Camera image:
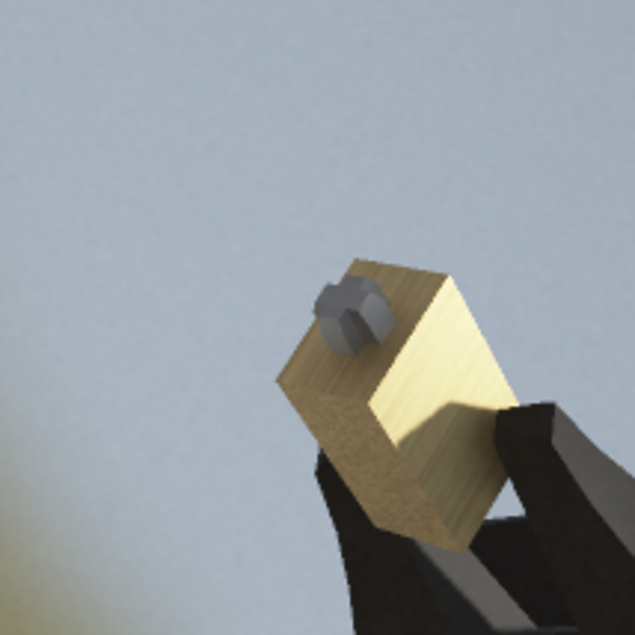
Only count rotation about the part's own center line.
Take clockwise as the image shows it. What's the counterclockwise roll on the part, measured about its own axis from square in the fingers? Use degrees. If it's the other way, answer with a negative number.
-24.2

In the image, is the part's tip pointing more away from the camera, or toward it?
Toward

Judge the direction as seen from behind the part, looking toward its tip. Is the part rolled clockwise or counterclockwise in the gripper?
Counterclockwise

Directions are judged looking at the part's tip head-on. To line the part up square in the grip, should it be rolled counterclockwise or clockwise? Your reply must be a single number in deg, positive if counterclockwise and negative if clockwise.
24.2

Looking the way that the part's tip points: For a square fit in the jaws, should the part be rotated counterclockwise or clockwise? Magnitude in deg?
Clockwise, 24.2°
